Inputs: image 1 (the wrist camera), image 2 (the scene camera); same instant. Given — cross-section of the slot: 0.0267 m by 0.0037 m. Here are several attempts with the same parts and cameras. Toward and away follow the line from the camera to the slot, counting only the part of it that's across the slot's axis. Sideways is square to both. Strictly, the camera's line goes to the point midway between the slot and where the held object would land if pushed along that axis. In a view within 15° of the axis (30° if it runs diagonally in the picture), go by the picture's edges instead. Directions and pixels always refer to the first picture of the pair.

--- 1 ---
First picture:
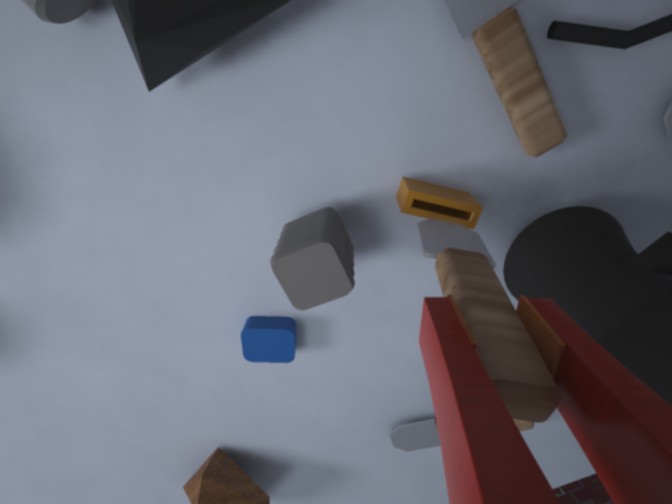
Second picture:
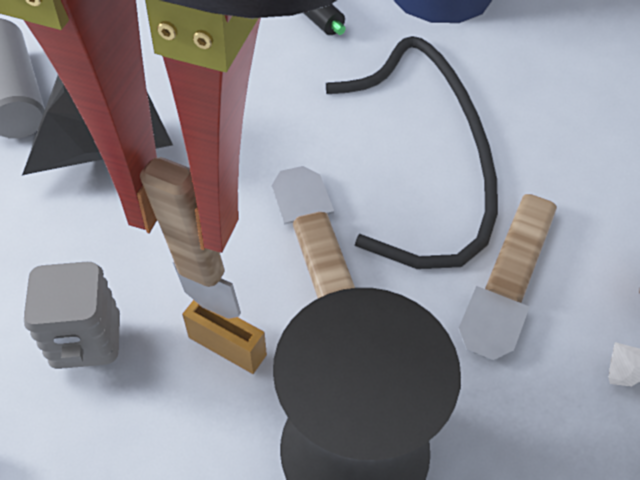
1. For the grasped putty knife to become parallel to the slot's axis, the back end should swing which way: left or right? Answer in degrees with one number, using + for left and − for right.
-2.5
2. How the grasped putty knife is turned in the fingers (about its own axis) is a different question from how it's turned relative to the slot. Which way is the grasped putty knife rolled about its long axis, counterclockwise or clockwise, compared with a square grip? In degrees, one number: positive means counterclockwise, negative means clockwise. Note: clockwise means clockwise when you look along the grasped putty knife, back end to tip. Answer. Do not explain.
-8.4
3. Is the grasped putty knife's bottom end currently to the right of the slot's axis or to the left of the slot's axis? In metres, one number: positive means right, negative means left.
-0.0015
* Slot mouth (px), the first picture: [442, 210]
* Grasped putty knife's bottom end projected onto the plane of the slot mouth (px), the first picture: [438, 212]

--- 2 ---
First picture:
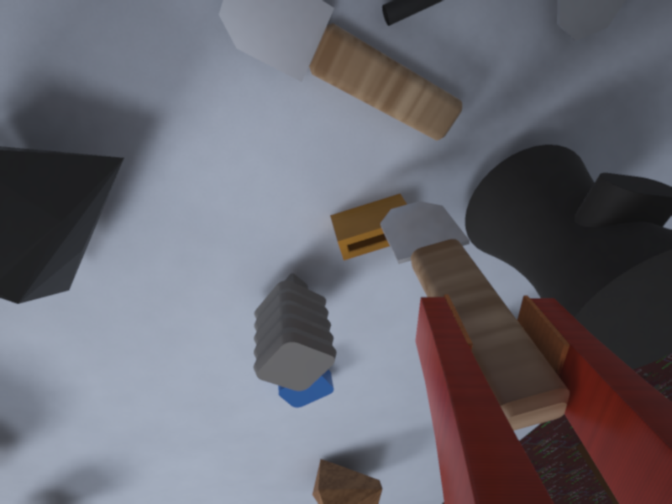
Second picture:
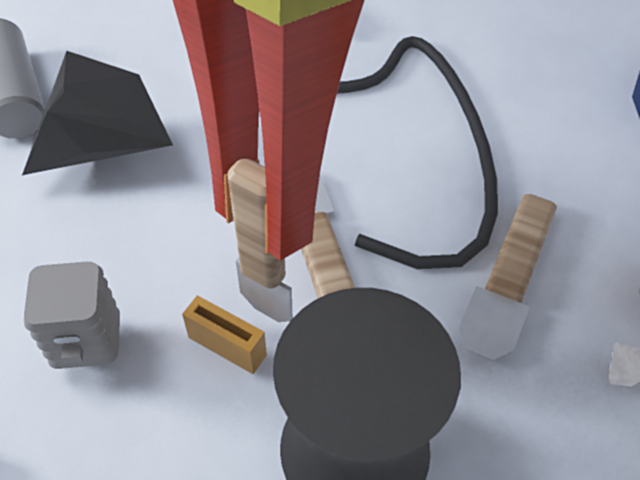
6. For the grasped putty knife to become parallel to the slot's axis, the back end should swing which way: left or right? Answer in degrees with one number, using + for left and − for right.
0.0
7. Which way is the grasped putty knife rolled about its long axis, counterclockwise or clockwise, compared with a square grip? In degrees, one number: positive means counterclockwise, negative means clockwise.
13.6
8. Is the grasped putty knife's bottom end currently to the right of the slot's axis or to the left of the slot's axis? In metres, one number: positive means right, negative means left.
0.0158
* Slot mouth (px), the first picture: [378, 239]
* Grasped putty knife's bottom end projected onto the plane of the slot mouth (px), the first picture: [405, 205]

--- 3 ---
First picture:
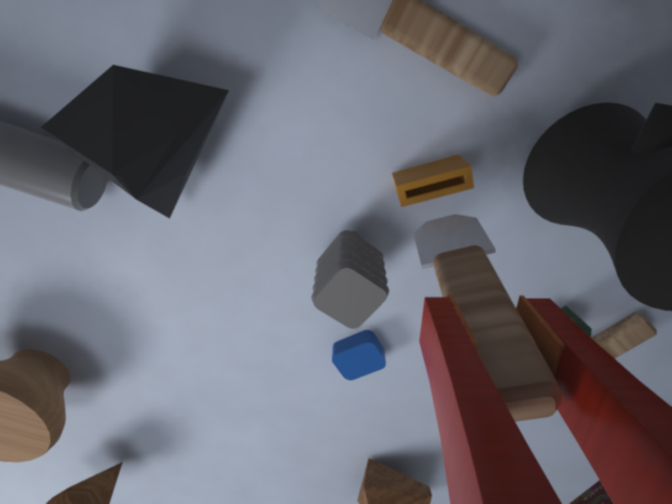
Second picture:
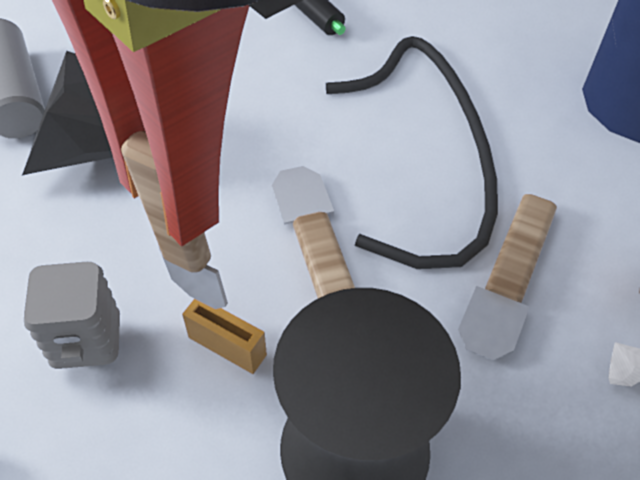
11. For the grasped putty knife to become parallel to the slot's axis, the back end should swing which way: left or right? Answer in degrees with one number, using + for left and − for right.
-2.7
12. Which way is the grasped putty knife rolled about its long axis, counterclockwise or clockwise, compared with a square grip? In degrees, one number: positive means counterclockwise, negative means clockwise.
18.2
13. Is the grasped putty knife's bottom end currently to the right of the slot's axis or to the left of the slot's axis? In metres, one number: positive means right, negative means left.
-0.0045
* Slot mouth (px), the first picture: [435, 187]
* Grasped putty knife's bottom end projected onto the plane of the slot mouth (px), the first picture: [430, 199]

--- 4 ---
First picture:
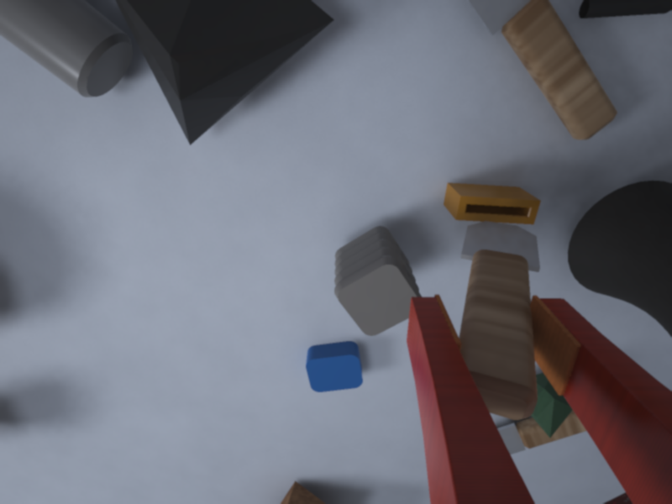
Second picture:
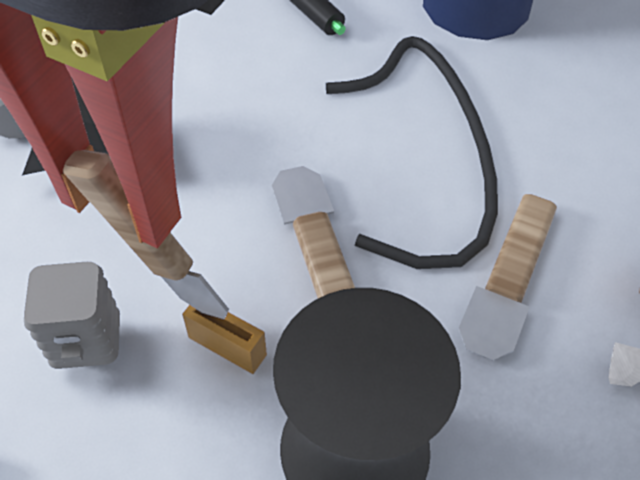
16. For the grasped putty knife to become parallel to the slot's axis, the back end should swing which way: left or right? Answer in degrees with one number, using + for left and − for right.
-21.3
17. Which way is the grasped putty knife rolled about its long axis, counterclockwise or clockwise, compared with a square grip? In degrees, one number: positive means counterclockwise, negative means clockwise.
1.0
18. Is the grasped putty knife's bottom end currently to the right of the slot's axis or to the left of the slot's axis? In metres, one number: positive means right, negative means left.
-0.0017
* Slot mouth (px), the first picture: [497, 210]
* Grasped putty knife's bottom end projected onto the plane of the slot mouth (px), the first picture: [492, 216]

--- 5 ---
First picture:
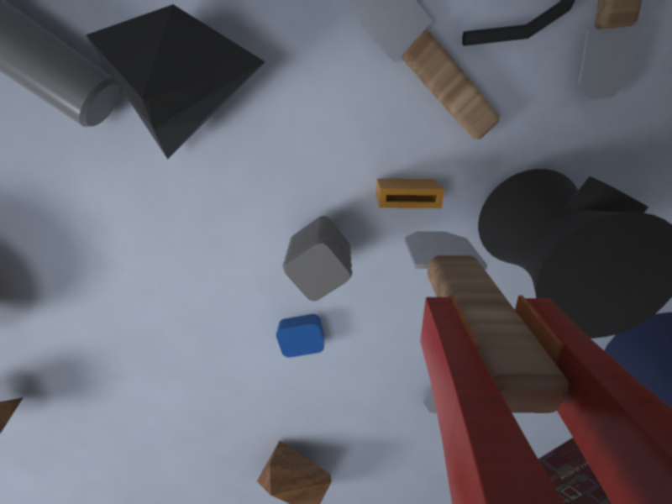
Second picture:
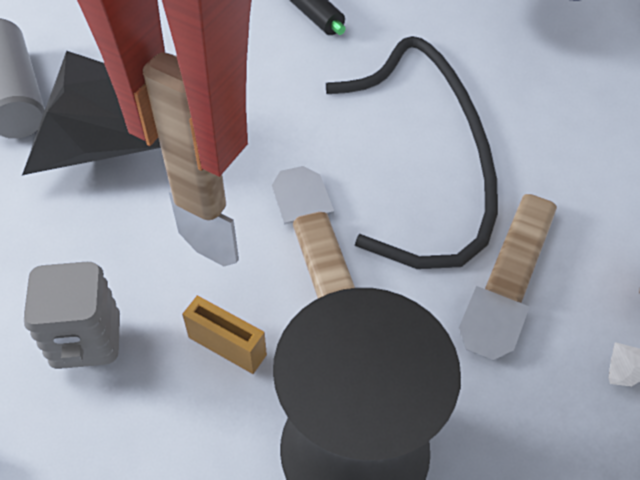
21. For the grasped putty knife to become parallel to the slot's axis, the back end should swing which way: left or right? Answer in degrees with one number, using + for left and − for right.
0.0
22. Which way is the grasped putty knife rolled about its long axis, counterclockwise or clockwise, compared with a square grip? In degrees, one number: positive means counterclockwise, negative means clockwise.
0.0
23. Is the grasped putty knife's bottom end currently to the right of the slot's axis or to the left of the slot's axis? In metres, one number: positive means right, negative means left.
0.0000
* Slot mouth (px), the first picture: [411, 198]
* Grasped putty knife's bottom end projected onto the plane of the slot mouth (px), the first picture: [411, 198]

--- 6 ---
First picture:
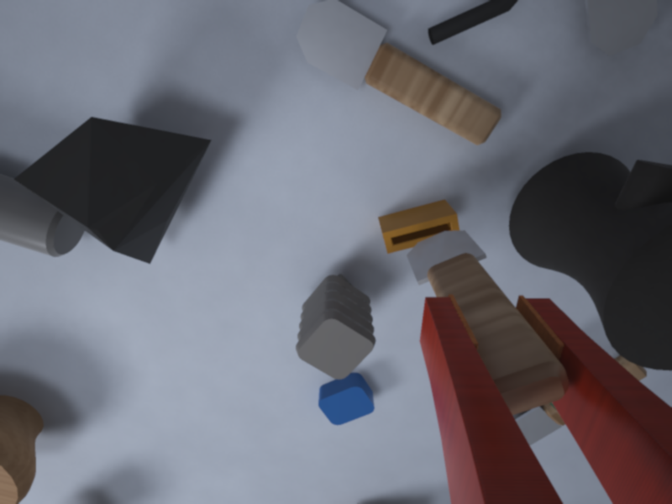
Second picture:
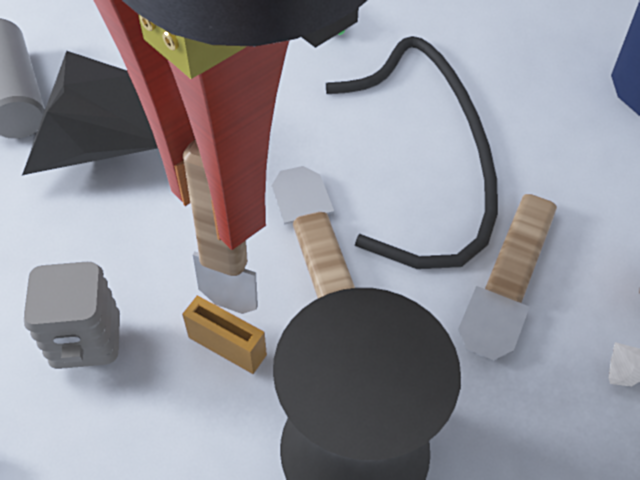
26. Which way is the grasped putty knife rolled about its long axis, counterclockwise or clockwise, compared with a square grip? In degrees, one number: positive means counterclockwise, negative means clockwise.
26.4
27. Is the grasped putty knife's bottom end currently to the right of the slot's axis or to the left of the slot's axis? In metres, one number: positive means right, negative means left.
0.0031
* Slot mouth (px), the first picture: [421, 234]
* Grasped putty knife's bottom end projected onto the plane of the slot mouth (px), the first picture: [426, 228]
